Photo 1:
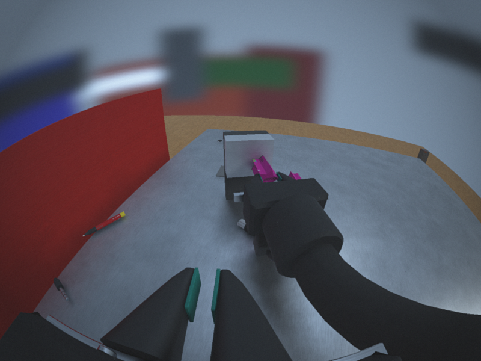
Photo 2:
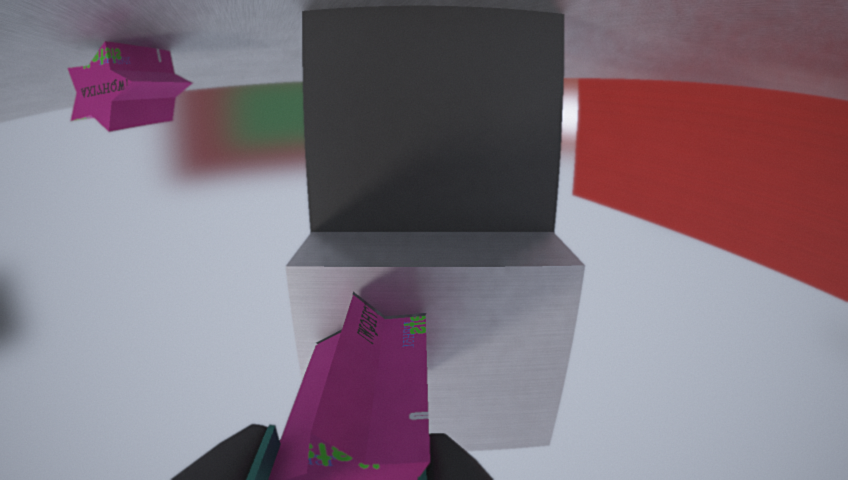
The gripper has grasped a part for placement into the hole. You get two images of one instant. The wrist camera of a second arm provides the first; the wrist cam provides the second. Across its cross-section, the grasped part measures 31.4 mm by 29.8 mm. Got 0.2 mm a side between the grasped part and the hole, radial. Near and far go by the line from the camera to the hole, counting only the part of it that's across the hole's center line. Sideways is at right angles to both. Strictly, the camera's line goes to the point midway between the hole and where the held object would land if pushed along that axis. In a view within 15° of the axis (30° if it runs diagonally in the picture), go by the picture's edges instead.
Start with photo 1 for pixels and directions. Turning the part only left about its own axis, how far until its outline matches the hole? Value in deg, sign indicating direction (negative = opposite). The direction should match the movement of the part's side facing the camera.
0
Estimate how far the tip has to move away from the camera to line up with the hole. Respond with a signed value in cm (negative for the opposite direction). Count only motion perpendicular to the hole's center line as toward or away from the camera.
0.00
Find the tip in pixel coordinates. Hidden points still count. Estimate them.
(259, 164)
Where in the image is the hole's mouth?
(259, 163)
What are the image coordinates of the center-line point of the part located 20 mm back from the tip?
(262, 169)
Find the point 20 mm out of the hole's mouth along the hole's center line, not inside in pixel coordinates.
(262, 169)
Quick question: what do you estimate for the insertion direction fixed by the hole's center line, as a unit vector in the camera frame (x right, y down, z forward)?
[-0.17, -0.52, 0.84]
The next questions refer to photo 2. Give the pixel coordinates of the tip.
(375, 347)
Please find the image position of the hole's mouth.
(375, 344)
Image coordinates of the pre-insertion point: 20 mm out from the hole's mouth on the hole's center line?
(368, 390)
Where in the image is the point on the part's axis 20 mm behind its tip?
(368, 393)
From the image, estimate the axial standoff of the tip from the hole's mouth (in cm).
0.13
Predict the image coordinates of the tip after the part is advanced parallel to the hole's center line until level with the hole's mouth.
(375, 344)
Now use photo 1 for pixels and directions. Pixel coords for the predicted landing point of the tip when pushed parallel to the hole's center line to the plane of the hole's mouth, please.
(259, 163)
